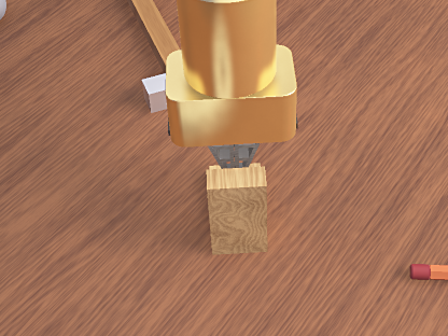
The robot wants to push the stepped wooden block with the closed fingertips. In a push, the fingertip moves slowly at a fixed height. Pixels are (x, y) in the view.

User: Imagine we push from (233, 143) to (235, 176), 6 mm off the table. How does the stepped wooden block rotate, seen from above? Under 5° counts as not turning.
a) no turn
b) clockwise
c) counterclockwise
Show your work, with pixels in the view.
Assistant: In the view, it goes mostly down.
The center of mass is at (237, 207). Projected to the push's height, it's at (238, 224).
The push's line passes through the center of mass.
Pushing down, through the center of mass, slides it with almost no turn.
Answer: a
